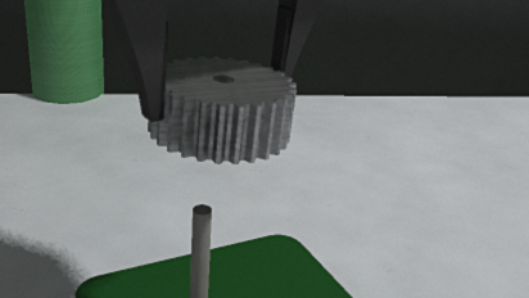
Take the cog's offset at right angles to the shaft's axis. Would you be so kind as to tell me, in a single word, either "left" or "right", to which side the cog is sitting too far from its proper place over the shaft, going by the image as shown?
right

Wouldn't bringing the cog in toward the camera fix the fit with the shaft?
No

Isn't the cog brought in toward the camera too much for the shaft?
Yes

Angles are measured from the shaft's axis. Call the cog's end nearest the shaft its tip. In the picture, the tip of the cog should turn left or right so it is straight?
right

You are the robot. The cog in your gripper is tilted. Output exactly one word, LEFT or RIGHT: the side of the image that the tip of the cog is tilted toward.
LEFT
